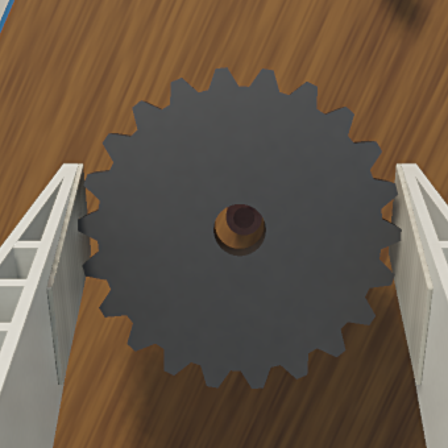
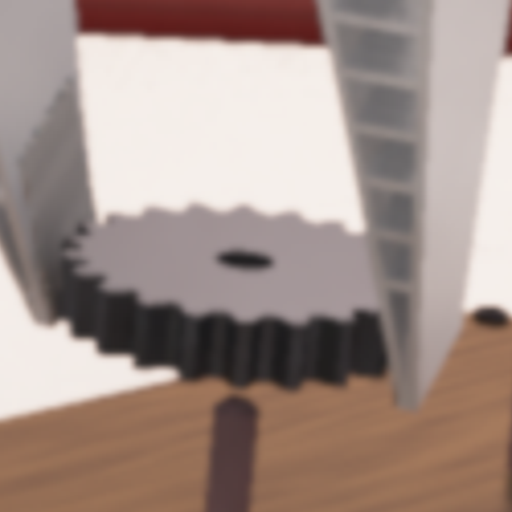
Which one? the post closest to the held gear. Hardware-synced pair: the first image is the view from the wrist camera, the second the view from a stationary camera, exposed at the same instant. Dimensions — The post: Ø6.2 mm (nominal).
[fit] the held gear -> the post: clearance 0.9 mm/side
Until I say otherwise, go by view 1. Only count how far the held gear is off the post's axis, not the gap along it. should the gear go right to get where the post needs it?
yes
